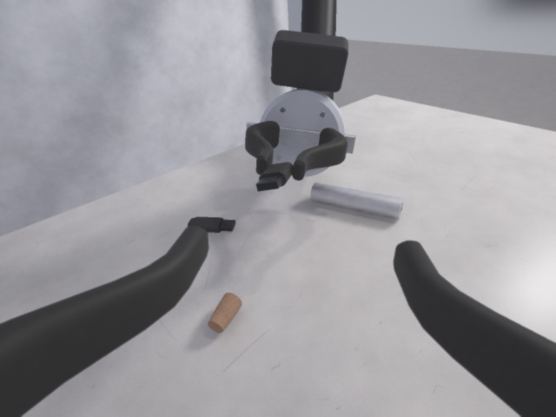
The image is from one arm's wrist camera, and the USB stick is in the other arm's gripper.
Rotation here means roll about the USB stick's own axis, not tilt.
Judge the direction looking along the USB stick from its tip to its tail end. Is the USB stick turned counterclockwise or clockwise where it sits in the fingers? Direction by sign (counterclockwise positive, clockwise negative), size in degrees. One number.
17
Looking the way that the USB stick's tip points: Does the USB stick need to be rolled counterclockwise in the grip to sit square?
yes
